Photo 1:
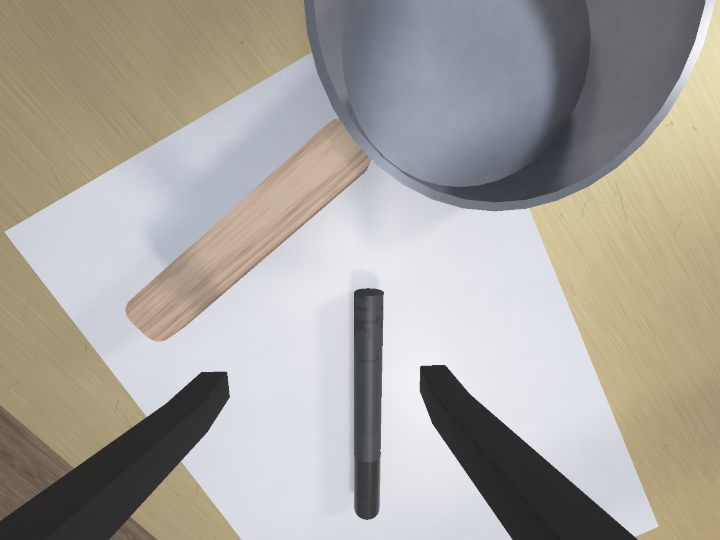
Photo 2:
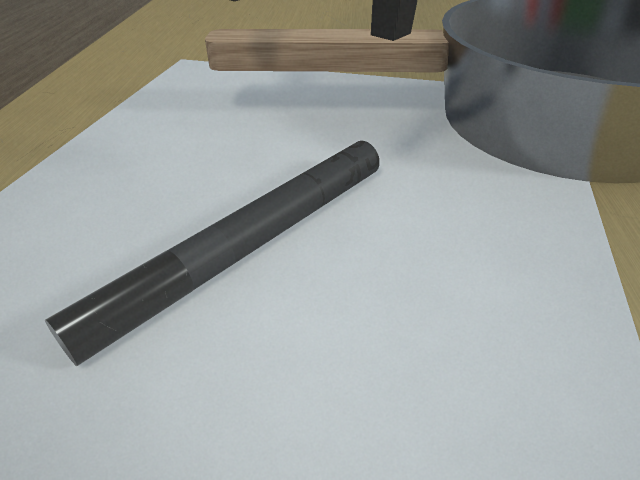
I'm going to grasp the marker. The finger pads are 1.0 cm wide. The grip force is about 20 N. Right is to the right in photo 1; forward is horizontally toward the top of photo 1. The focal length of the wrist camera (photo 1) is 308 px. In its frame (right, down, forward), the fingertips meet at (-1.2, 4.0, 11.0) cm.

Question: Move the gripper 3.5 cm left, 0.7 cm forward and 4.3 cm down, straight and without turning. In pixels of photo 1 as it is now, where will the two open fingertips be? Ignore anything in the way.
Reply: (187, 322) and (329, 318)

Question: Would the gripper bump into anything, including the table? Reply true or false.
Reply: true
